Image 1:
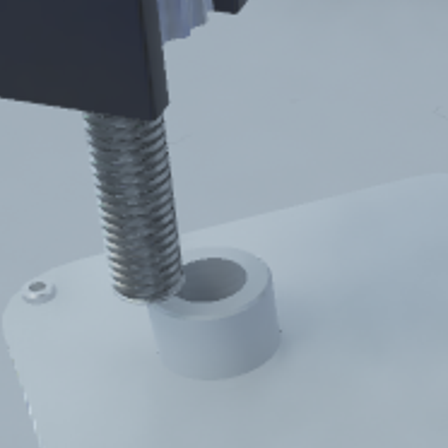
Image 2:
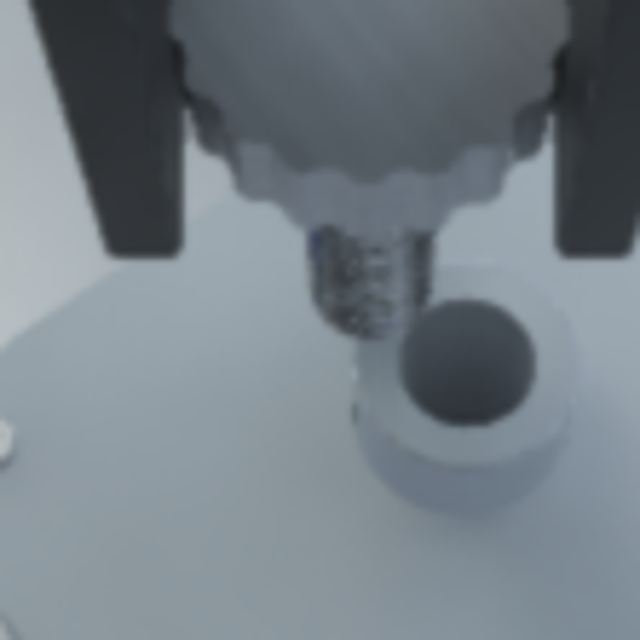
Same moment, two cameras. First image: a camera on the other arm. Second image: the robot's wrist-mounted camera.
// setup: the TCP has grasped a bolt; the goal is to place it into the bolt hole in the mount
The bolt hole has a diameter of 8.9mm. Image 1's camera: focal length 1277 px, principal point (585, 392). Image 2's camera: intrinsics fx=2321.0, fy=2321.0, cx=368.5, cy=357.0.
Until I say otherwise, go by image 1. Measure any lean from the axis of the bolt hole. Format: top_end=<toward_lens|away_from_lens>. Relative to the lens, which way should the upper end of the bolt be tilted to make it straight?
top_end=away_from_lens
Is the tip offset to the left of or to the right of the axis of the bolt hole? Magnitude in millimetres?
6.5 mm left
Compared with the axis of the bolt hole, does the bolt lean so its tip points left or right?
left
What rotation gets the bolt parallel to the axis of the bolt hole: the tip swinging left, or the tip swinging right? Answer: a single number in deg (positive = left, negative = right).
-3
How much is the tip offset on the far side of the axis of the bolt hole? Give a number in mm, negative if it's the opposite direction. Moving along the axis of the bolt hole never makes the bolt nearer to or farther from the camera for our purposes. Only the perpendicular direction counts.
-3.6
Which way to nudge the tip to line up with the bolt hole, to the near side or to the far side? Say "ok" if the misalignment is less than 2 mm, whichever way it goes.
far side
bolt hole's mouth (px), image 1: (208, 279)
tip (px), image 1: (148, 285)
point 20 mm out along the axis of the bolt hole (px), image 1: (179, 126)
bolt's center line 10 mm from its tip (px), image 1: (137, 209)
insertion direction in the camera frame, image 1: [-0.04, 0.76, 0.65]
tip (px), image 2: (370, 282)
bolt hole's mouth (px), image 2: (467, 362)
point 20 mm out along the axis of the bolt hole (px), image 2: (482, 230)
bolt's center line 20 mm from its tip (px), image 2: (370, 159)
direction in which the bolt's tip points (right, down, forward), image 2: [0.00, 0.31, 0.95]
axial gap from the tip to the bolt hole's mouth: 3.1 mm
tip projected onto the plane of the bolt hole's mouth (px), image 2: (369, 301)
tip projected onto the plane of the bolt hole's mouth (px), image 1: (153, 307)
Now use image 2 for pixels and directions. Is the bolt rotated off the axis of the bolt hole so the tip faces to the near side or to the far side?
far side
